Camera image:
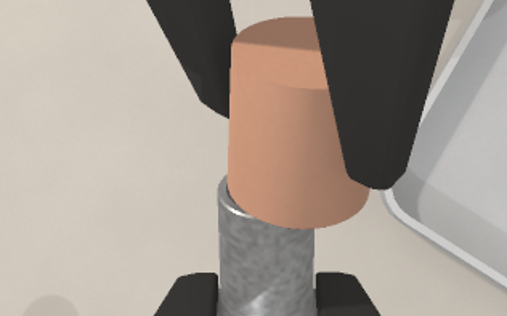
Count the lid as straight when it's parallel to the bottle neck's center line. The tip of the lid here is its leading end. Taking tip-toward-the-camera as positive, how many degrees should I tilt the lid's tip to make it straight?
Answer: 2 degrees
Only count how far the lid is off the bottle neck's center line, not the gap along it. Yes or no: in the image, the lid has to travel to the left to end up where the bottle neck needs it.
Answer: Yes
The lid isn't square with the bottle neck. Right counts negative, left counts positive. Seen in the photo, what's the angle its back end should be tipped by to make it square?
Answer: 3°
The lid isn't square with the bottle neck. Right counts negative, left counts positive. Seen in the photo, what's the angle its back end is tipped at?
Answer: -3°
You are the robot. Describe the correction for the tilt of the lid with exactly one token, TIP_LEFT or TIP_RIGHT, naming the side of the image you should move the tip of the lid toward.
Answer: TIP_RIGHT
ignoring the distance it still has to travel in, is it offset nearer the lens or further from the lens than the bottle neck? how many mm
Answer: nearer the lens, 6.5 mm
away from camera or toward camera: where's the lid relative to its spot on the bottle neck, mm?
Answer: toward camera, 6.5 mm
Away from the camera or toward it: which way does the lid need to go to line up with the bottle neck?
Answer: away
